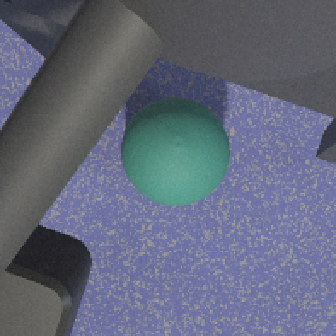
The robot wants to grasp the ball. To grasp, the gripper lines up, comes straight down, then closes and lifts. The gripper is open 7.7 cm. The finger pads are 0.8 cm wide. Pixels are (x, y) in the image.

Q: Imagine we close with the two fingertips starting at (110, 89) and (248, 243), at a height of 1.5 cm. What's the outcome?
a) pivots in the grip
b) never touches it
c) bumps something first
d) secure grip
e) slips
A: d
